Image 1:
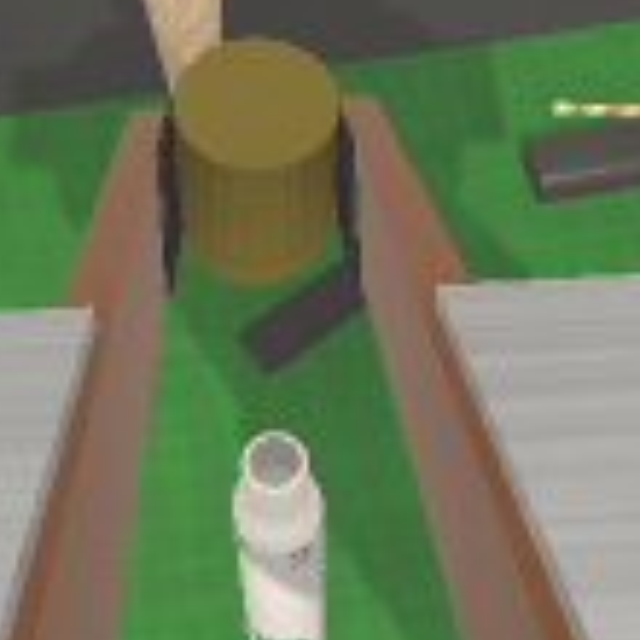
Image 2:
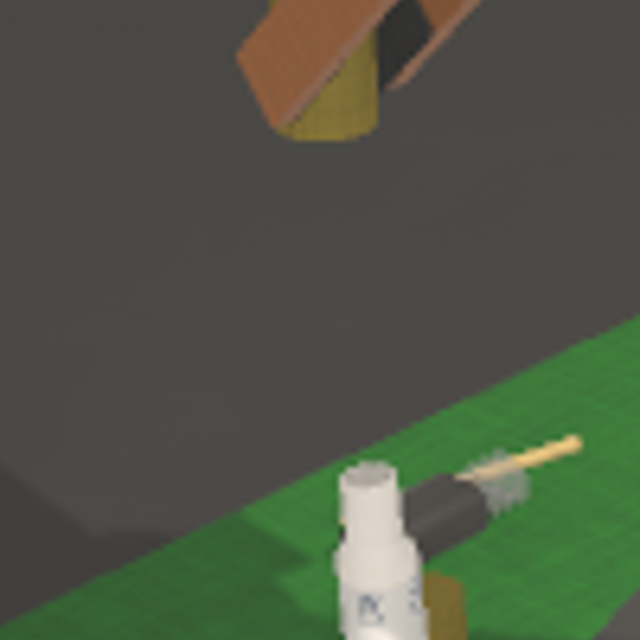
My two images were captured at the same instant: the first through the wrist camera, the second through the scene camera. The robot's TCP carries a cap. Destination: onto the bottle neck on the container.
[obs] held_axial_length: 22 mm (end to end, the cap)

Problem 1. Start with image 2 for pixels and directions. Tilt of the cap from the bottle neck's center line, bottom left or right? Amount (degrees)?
left, 3°
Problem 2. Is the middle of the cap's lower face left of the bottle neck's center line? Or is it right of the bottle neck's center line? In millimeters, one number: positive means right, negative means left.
0
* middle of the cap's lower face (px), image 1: (254, 219)
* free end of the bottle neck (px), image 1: (274, 462)
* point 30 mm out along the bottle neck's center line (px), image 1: (268, 368)
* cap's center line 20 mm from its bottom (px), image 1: (256, 115)
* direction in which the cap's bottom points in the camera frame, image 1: [0.01, 0.60, 0.80]
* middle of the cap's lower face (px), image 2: (327, 123)
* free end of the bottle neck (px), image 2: (367, 476)
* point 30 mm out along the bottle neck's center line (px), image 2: (350, 319)
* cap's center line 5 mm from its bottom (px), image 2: (325, 95)
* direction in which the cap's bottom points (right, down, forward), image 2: [0.06, 0.92, 0.38]
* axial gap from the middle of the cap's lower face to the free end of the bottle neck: 66 mm
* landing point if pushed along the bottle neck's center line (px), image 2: (366, 477)
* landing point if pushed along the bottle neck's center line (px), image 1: (271, 463)
